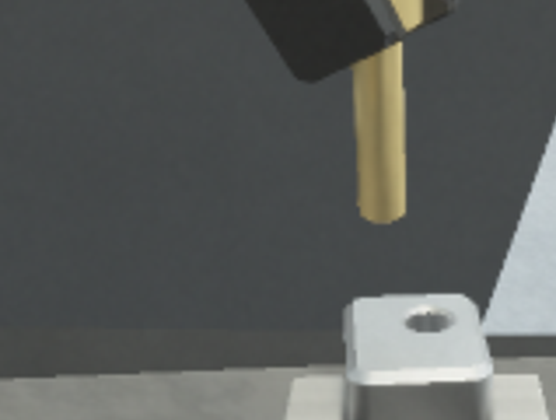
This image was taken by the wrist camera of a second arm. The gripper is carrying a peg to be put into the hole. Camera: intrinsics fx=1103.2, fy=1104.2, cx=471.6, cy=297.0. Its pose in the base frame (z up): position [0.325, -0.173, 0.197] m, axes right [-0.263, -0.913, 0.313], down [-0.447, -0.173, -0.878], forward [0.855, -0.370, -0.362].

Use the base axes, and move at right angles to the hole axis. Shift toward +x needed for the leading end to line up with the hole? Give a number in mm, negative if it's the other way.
-4.3
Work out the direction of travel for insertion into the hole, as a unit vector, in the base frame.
[0.00, -0.31, -0.95]
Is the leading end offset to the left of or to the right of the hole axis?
Left
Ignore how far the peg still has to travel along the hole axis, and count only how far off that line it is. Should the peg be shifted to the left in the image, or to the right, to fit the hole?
It should be shifted to the right.
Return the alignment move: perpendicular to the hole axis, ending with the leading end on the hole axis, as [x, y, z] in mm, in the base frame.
[-4.3, -5.2, 1.7]
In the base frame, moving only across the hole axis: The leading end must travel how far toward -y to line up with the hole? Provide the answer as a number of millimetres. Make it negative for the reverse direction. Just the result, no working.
5.2
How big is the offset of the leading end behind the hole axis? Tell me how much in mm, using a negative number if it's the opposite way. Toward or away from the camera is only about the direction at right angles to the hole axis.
3.0
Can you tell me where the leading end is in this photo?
[383, 212]
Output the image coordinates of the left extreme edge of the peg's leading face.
[359, 213]
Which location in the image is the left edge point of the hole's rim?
[404, 319]
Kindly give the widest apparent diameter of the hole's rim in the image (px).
47 px
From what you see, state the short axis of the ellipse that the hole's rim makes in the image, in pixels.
22 px
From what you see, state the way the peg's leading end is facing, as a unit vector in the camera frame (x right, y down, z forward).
[-0.01, 0.86, 0.51]
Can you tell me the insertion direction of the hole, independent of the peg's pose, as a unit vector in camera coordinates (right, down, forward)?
[-0.02, 0.89, 0.46]
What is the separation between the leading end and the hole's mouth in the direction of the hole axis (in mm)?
15.2 mm
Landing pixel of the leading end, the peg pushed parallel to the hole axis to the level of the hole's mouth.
[384, 309]
